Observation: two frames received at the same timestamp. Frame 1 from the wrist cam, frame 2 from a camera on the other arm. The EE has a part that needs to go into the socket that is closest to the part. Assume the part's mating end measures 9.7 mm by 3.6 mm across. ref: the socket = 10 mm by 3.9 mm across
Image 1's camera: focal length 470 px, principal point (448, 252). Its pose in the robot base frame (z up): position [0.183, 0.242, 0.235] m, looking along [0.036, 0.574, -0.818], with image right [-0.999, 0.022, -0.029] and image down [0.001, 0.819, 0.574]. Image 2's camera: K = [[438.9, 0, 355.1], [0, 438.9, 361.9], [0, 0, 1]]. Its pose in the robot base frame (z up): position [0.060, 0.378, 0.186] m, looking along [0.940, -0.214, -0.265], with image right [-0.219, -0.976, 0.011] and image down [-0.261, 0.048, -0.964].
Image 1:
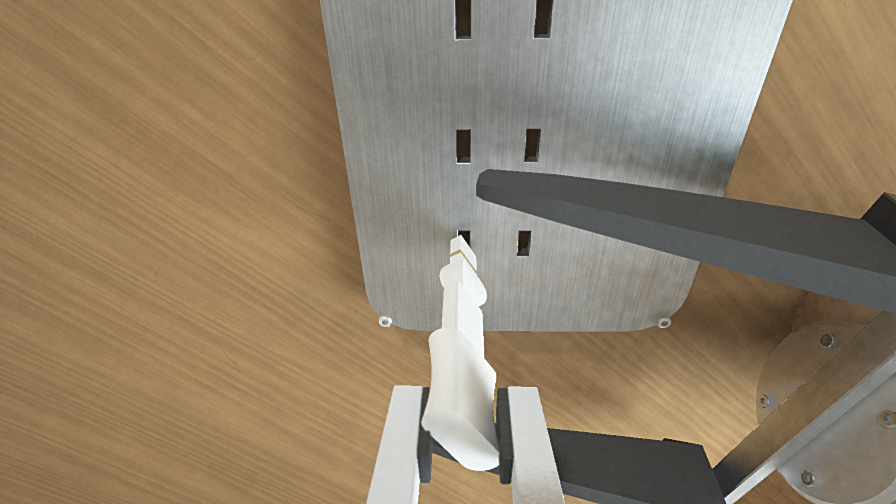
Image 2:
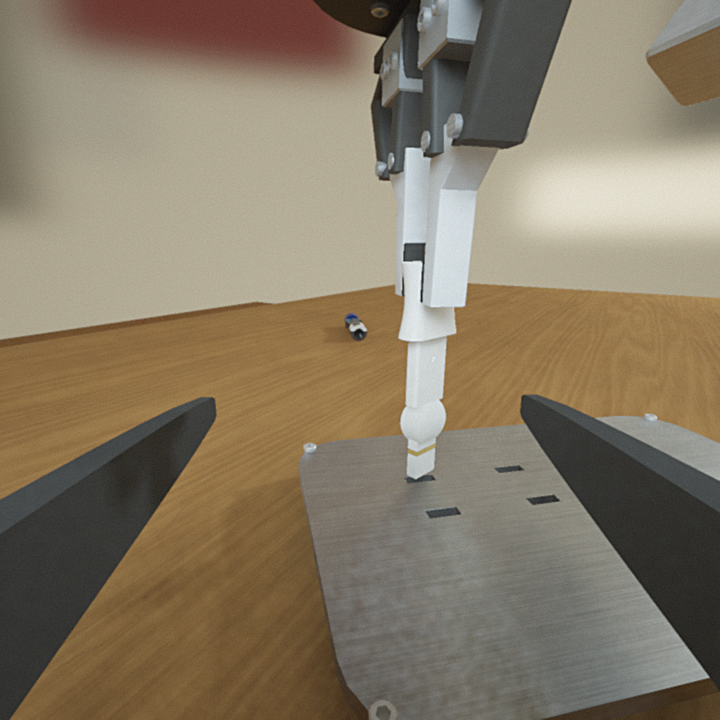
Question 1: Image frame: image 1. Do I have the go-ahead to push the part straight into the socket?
Not yet. Twist the part 30.7 degrees clockwise, as seen from its tail end. Then guide it straight in.
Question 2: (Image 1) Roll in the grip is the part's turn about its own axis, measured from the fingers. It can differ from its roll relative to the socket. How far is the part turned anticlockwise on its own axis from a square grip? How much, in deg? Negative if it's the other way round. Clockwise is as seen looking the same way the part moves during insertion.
30.7
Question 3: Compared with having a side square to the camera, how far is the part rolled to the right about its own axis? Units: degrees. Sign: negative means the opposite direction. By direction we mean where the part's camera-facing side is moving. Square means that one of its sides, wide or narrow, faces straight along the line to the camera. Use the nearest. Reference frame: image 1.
-31.0
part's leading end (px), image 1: (463, 247)
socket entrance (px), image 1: (463, 243)
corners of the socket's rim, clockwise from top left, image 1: (457, 230), (469, 230), (469, 256), (457, 256)
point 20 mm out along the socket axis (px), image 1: (463, 282)
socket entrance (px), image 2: (419, 478)
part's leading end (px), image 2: (420, 472)
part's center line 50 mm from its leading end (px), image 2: (428, 324)
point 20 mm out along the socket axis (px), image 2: (423, 423)
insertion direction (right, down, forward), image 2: [-0.01, 0.96, 0.26]
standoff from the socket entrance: 2 mm
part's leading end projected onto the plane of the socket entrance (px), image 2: (420, 478)
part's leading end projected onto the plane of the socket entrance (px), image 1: (463, 243)
